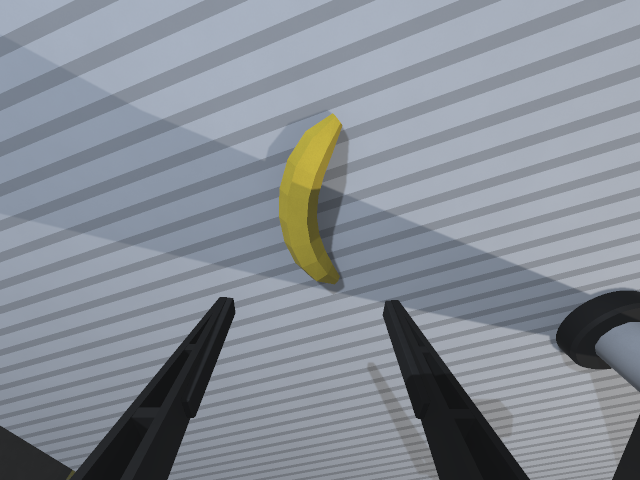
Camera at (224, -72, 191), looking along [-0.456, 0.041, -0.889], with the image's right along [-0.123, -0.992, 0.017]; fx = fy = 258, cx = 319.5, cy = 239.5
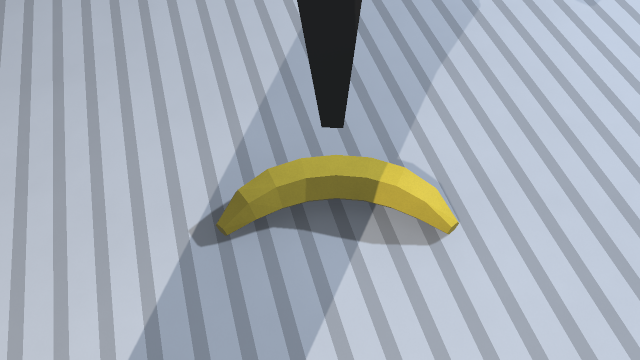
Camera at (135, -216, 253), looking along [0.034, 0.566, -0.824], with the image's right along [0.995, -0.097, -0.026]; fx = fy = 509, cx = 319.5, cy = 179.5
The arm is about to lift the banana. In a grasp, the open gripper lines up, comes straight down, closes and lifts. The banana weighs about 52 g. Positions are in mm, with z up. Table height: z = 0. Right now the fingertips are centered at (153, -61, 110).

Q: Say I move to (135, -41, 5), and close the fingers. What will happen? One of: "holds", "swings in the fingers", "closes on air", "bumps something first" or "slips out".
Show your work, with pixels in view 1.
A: Open fingertips: (253, 235) and (328, 237)
Their height above the table: 5 mm
Way in: clear.
The fingers overlap it by 19 mm from their tips.
Width at the pads: 28 mm
Once gripped, the pads press on it about 5° from head-on.
Weight: about 52 g
Center of mass: (307, 215), 20 mm horizontally from the middle of where it's gripped
The pads can hold that.
Answer: holds
